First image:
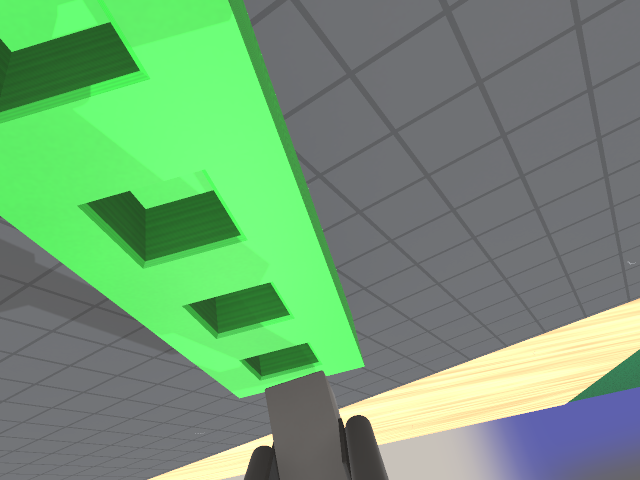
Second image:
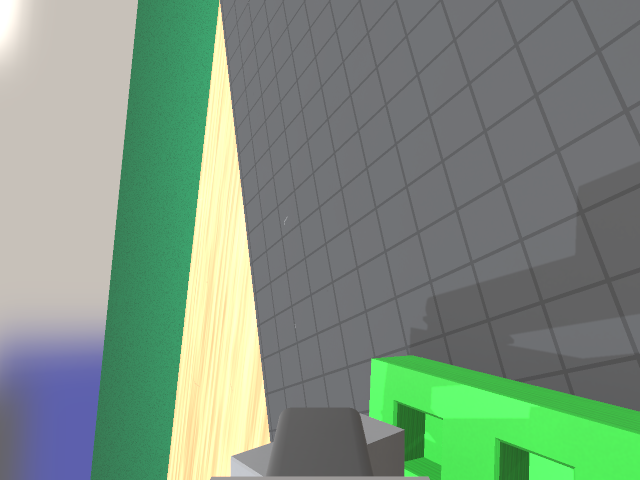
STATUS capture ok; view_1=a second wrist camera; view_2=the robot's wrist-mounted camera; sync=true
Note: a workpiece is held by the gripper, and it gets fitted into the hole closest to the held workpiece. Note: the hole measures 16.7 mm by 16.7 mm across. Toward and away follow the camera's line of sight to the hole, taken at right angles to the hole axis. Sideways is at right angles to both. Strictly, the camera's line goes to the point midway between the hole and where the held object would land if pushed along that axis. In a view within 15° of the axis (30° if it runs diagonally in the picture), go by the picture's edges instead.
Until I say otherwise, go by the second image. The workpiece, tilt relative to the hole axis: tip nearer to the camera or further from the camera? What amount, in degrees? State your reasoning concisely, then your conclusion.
If it were straight, the workpiece would be seen about 51° from end-on
It's seen about 47° from end-on
Its tail end leans 51 - 47 = 4° nearer to the camera, so its tip points further from the camera
So: 4° further
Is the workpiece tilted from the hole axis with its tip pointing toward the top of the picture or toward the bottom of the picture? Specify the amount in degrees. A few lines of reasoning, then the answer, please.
Tip at [382, 450]
10 mm back along its center line: [356, 461]
If it were straight, that would be at [352, 456]
The difference has a component of 5.3 px toward the bottom of the picture
At about 4.32 px/mm, that's 5.3 / 4.32 = 1.2 mm
Its tail end leans asin(1.2 / 10) = 7° that way, so its tip points toward the top of the picture
So: 7° up
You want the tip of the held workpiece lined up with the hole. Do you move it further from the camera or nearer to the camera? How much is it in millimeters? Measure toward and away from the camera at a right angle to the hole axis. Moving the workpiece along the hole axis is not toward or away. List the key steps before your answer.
The second image: tip at [382, 450], hole at [415, 443]
The first image: tip at [300, 390], hole at [283, 362]
Let g be the gap along the axis, d the offset away from the second image's camera, and s the offset downward in the second image
s ≈ -0.1 mm
In the second image it looks 8.9 mm out along the axis: 0.74 g + 0.67 d = 8.9
In the first image it looks 3.5 mm across the axis (right is positive): 0.6 d + 0.8 s = 3.5
Solving: g = 6.6 mm, d = 6.0 mm
So: 6.0 mm nearer
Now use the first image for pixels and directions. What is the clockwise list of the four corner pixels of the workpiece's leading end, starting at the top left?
[266, 387], [321, 370], [332, 392], [281, 409]
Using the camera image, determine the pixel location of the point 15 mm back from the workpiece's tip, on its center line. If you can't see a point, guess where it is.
[313, 446]
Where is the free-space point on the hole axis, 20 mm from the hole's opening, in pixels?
[295, 441]
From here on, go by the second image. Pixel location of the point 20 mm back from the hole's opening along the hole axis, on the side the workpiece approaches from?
[355, 456]
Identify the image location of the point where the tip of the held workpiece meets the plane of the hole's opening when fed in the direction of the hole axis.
[401, 446]
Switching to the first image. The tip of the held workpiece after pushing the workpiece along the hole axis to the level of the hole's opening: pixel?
[296, 366]
